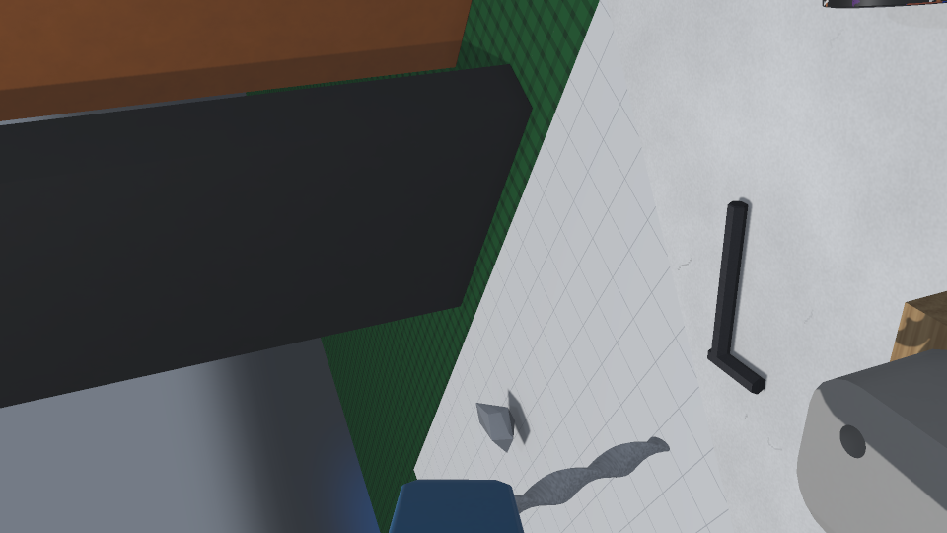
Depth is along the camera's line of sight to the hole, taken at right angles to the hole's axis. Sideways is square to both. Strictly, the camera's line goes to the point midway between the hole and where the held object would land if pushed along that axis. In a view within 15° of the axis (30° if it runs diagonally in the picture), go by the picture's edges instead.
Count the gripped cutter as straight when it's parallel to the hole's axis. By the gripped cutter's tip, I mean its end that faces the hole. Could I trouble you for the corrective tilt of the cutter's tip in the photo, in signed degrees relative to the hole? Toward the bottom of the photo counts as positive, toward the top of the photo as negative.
+5°
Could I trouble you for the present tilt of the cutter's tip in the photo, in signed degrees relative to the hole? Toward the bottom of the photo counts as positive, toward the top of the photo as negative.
-5°
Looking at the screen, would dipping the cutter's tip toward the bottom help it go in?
Yes
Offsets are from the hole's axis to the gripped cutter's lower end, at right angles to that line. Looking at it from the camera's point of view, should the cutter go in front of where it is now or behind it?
front
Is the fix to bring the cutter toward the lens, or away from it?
Toward the lens, 14.7 mm.
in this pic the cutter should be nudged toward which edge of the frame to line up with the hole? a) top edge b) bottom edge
b
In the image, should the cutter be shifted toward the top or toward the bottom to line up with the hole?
Toward the bottom
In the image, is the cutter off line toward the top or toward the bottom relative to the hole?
Toward the top
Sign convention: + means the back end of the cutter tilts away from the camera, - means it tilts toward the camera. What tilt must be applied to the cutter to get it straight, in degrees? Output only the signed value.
+5
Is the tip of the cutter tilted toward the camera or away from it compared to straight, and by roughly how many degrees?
Away from the camera, 5°
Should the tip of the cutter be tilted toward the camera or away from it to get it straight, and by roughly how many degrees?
Toward the camera, 5°
